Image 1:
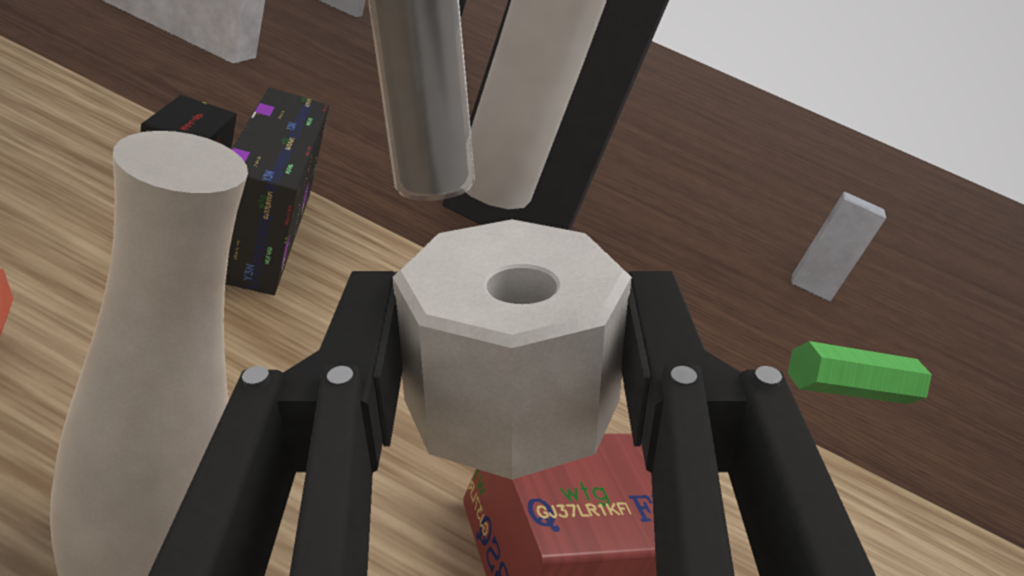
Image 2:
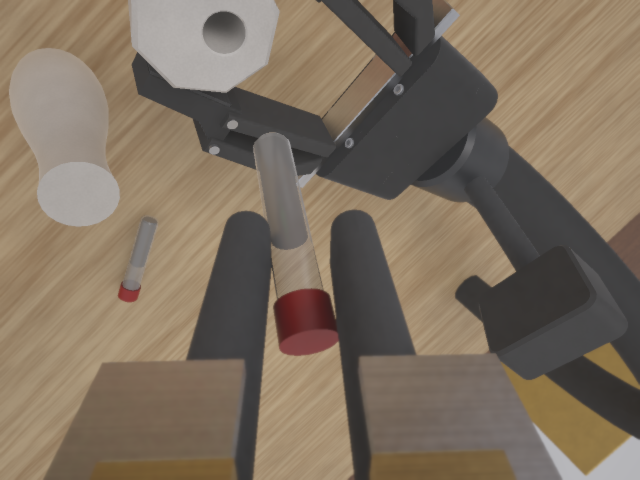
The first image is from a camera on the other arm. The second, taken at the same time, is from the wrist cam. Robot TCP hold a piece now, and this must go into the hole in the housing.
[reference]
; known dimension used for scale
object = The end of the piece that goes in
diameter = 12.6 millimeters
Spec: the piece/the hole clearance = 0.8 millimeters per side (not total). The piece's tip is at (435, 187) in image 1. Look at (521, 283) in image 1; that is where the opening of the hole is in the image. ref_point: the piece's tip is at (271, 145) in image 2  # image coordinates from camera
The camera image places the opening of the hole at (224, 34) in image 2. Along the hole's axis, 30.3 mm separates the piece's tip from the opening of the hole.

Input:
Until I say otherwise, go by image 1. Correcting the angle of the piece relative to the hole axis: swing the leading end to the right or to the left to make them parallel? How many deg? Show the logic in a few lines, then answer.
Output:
Leading end at (435, 187)
20 mm back along its center line: (420, 57)
If it were straight, that would be at (428, 59)
The difference has a component of 8.6 px to the left
At about 6.96 px/mm, that's 8.6 / 6.96 = 1.2 mm
Its back end leans asin(1.2 / 20) = 3° that way, so its leading end points to the right
So: Left, 3°
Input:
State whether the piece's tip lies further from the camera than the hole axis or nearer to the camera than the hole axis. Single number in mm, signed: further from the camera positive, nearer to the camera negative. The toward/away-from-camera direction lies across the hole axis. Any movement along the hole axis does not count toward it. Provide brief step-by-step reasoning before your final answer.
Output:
Image 1: leading end at (435, 187), hole at (521, 283)
Image 2: leading end at (271, 145), hole at (224, 34)
Let g be the gap along the axis, d the offset away from image 1's camera, and s the offset to the right in image 1
s ≈ -14.8 mm
In image 1 it looks 14.9 mm out along the axis: 0.85 g + 0.52 d + 0.03 s = 14.9
In image 2 it looks 36.0 mm out along the axis: 0.48 g - 0.63 d - 0.61 s = 36.0
Solving: g = 30.2 mm, d = -19.8 mm
So: -19.8
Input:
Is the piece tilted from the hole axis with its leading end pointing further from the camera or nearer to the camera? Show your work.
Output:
If it were straight, the piece would be seen about 66° from end-on
It's seen about 70° from end-on
Its back end leans 70 - 66 = 4° further from the camera, so its leading end points nearer to the camera
So: Nearer
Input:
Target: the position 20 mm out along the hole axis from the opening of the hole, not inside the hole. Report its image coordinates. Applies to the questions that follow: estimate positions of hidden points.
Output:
(522, 191)
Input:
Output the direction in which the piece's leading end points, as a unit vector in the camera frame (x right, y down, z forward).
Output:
[0.06, 0.88, 0.46]
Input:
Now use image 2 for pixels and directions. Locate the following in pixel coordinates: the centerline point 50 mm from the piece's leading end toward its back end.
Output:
(295, 268)
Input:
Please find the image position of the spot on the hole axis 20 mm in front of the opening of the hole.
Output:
(235, 67)
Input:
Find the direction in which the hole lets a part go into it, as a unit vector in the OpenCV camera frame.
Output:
[-0.29, -0.78, 0.55]
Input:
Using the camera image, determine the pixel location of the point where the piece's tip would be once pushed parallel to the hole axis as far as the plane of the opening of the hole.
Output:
(253, 93)
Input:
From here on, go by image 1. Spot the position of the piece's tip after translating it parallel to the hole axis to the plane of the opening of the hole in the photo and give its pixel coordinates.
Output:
(444, 343)
